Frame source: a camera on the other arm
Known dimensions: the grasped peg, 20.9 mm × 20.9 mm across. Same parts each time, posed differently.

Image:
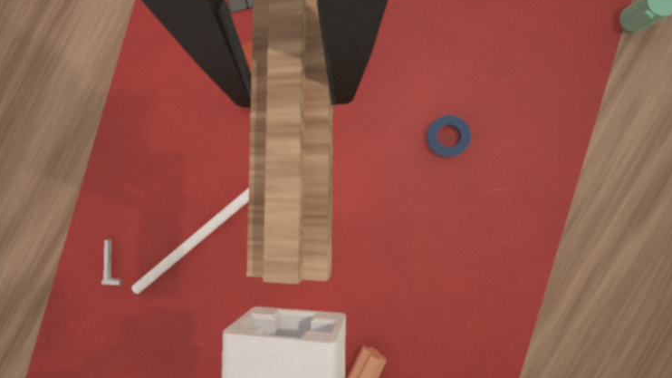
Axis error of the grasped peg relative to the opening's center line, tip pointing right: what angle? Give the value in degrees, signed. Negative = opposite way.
0
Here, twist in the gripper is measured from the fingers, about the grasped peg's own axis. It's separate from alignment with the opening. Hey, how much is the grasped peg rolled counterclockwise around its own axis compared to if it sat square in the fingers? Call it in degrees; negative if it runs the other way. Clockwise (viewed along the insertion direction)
0
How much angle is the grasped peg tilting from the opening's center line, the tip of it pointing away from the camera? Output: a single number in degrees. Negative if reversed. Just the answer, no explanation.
0
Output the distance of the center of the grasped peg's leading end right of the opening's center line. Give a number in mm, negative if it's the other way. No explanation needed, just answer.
0.0
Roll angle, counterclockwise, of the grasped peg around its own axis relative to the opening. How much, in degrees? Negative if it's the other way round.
0
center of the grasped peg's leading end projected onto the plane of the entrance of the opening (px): [288, 322]

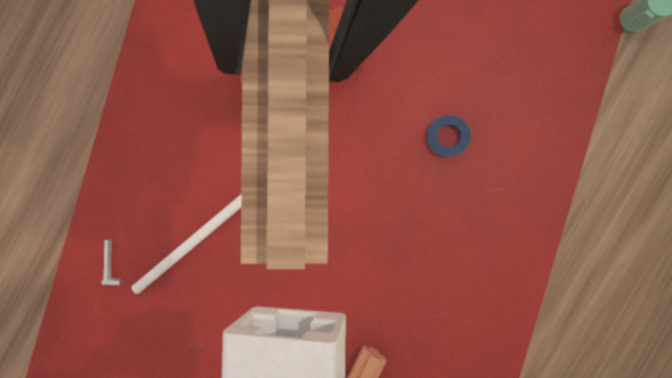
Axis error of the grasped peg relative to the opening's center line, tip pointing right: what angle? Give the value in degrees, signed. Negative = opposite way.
1
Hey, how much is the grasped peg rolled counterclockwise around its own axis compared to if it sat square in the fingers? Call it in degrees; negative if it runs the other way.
-8
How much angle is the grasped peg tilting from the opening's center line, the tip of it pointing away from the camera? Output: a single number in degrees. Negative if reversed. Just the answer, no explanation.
4
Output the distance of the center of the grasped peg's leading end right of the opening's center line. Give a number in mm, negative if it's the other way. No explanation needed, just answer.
-1.7
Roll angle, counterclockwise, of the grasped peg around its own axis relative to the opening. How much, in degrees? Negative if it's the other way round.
17
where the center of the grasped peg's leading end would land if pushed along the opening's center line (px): [282, 329]

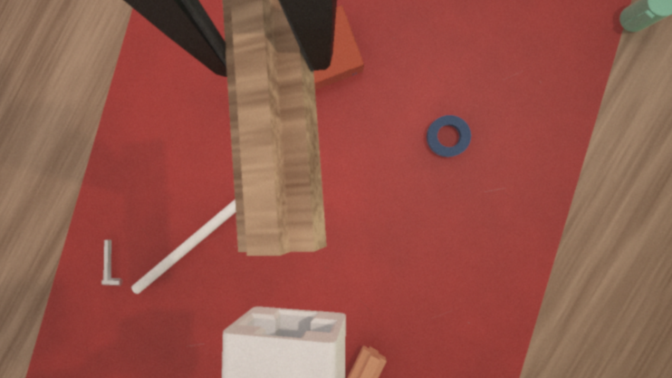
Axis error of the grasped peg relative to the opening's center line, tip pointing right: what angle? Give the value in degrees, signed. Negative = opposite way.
5
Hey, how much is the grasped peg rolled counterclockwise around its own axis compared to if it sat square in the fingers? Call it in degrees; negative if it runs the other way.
-1
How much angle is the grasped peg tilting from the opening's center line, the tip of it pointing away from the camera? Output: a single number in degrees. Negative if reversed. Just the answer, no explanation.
1
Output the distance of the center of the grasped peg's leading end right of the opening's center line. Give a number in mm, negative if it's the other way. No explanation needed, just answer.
-2.1
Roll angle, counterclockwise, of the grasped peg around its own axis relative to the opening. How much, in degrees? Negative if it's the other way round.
-12
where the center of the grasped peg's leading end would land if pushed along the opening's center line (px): [280, 327]

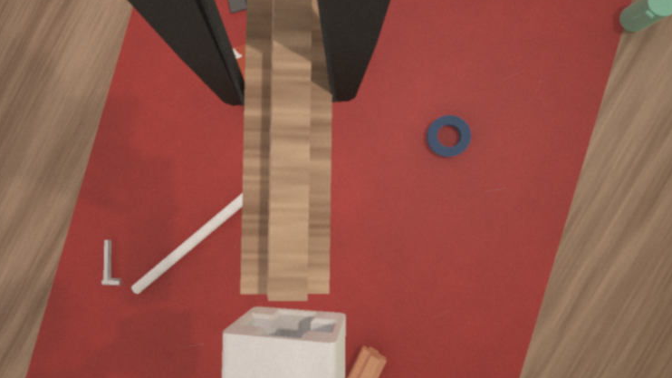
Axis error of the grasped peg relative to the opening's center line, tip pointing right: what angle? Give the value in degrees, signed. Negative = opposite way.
0
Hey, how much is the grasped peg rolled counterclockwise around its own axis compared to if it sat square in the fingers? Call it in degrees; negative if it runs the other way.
19
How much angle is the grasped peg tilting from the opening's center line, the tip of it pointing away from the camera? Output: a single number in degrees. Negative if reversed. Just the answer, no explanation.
2
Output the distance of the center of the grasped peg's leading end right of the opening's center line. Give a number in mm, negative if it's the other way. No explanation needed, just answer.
-1.5
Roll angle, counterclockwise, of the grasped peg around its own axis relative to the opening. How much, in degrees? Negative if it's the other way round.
19
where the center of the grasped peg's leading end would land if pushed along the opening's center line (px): [282, 331]

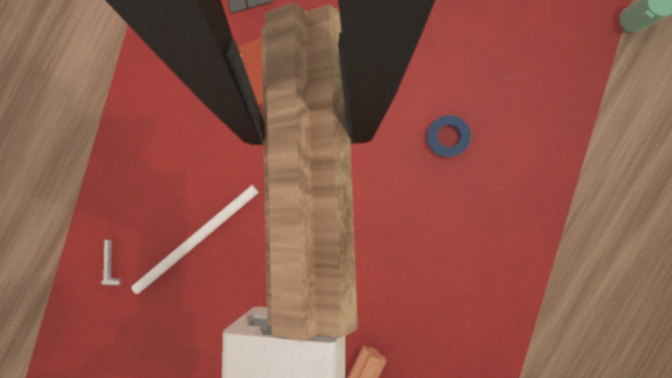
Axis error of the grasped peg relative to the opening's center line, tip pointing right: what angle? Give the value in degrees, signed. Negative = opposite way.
2
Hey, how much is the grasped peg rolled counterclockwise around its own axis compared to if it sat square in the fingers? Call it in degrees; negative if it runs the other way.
-23
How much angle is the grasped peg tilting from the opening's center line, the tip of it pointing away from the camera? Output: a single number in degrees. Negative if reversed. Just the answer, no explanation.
-1
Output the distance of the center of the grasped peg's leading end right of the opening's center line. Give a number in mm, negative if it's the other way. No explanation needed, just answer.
5.7
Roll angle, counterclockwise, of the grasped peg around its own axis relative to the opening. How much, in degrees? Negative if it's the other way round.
-23
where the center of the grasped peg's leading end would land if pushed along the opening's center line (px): [311, 329]

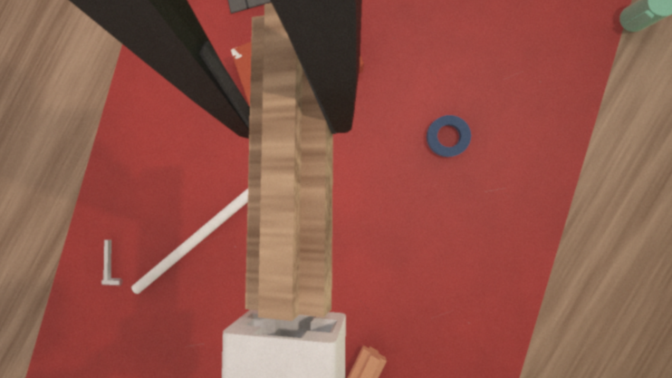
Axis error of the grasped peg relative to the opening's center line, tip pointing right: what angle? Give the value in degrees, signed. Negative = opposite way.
0
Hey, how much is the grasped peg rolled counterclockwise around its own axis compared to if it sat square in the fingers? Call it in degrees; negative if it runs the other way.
6
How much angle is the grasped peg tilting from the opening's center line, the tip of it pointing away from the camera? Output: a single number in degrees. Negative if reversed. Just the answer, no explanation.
0
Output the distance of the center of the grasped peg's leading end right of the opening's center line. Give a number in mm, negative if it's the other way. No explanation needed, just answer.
-0.1
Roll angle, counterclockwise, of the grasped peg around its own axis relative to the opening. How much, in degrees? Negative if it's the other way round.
-6
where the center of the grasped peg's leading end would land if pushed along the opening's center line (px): [288, 322]
